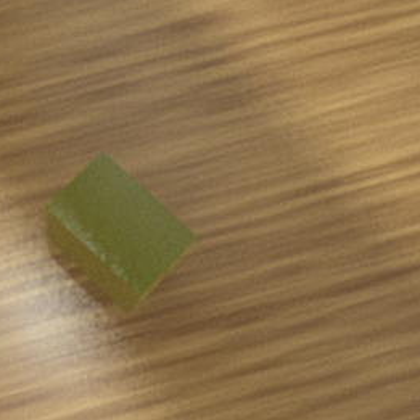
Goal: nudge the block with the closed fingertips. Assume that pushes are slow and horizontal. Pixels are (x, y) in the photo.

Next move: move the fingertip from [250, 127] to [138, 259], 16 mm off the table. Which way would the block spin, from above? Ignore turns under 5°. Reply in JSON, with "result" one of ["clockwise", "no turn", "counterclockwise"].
{"result": "clockwise"}
